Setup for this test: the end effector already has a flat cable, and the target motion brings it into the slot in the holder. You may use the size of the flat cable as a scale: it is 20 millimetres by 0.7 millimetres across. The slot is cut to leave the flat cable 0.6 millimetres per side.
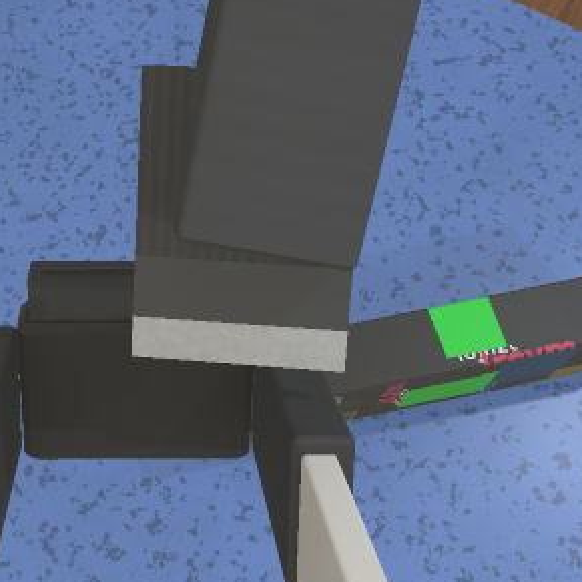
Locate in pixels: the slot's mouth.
[135, 270]
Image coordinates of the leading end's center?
[236, 362]
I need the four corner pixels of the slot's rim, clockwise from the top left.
[44, 267], [227, 266], [228, 274], [42, 274]
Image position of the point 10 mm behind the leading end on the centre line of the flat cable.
[242, 261]
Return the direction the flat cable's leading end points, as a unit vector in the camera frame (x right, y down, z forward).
[-0.03, 0.98, 0.21]
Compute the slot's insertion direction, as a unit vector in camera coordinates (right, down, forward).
[0.01, 0.92, 0.40]
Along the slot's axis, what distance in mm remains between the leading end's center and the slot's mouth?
0.4 mm
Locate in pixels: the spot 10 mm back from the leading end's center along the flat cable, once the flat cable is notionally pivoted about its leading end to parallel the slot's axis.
[241, 268]
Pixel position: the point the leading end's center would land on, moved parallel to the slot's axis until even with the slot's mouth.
[236, 366]
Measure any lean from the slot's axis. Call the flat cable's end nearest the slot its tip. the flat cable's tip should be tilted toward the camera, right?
no
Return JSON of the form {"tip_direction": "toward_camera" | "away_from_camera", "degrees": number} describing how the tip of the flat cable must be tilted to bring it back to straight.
{"tip_direction": "away_from_camera", "degrees": 11}
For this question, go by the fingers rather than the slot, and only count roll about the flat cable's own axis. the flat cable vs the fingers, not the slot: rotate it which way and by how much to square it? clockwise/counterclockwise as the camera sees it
counterclockwise, 7°
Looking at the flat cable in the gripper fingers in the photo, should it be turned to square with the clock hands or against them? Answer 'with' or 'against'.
against
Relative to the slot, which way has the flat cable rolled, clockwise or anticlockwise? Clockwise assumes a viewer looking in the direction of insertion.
Clockwise
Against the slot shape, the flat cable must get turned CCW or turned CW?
CCW
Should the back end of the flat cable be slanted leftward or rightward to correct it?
It should be slanted leftward.
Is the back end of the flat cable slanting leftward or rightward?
It slants rightward.
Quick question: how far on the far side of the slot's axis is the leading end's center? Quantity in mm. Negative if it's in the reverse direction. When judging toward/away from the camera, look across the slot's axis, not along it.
-19.4
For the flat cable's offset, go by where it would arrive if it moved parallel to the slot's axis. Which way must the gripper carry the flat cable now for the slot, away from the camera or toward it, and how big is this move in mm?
Away from the camera, 19.4 mm.
